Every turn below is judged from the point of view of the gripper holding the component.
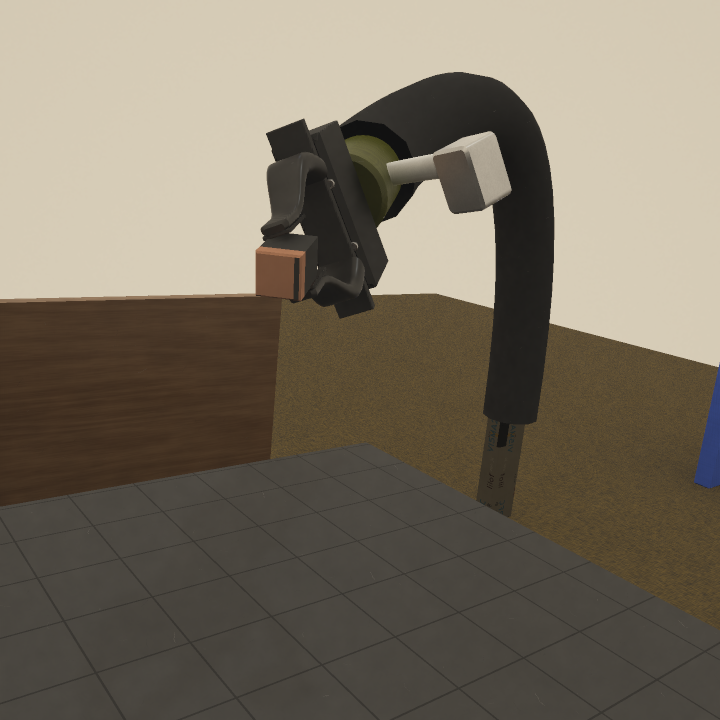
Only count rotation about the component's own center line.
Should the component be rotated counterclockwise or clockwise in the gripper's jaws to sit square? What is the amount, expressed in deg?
clockwise, 24.2°
